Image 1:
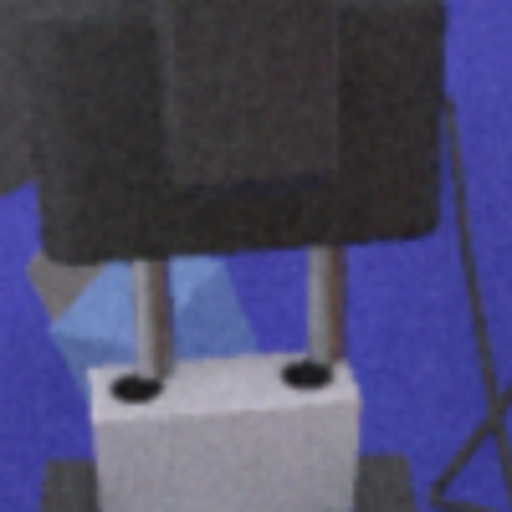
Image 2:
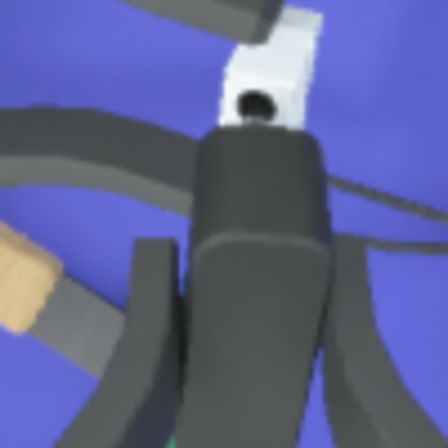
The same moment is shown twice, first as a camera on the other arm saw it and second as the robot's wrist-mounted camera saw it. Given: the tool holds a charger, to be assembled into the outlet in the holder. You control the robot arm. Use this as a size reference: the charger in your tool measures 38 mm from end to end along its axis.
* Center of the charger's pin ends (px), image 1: (243, 368)
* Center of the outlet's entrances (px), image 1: (222, 381)
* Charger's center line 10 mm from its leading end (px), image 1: (239, 280)
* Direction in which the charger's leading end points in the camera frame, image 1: [0.05, 0.90, 0.42]
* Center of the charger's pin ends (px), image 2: (246, 179)
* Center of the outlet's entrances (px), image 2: (248, 161)
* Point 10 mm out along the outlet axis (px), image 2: (232, 199)
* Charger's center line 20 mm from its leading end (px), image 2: (247, 268)
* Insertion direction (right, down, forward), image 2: [0.24, -0.60, 0.77]
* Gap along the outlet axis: 1.4 mm
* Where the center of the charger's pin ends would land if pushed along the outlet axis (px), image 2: (248, 174)
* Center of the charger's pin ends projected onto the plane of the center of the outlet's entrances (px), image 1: (243, 378)
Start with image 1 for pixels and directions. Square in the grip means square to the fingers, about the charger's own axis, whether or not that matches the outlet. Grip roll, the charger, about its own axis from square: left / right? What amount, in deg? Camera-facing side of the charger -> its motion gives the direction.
7 deg left
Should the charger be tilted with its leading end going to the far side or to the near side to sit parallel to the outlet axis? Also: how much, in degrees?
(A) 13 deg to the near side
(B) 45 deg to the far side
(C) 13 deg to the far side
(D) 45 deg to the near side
C
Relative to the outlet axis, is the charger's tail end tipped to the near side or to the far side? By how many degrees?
13 deg to the far side
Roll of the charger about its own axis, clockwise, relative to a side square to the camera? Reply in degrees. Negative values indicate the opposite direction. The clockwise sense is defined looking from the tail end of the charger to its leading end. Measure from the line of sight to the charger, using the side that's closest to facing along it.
-6
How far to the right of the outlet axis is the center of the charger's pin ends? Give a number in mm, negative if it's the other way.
2.3
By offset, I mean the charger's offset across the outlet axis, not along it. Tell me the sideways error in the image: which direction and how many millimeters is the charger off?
Right, 2.3 mm
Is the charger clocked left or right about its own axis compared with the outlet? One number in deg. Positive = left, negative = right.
0
